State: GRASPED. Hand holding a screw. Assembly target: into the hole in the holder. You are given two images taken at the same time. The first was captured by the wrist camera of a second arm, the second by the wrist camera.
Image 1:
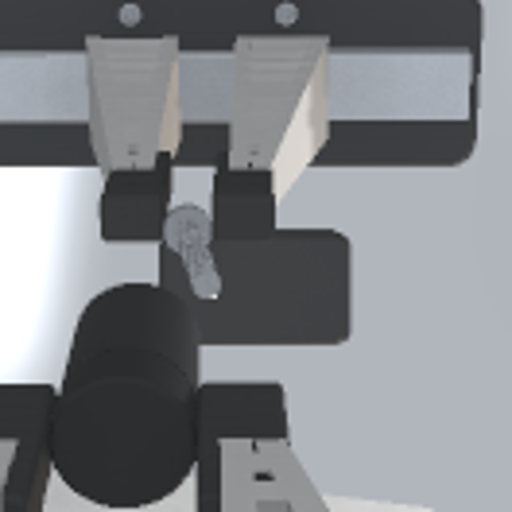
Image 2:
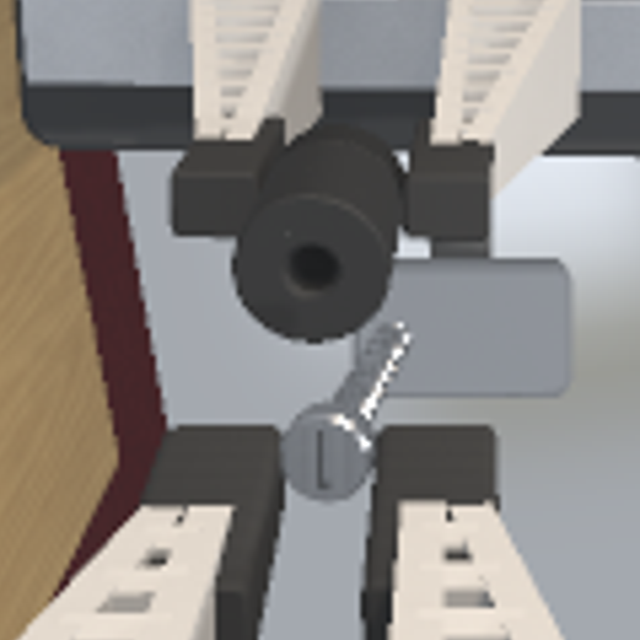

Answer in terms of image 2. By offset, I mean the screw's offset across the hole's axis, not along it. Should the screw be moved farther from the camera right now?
No

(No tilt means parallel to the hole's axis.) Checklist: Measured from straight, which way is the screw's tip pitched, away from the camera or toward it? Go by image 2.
The tip is pitched 2° away from the camera.

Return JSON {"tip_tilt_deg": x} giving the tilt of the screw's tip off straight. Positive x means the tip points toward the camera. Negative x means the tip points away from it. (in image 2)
{"tip_tilt_deg": -2}

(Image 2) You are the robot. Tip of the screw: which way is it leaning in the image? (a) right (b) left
a

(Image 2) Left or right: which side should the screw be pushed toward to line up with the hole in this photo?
left

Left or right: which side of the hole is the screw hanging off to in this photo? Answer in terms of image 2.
right
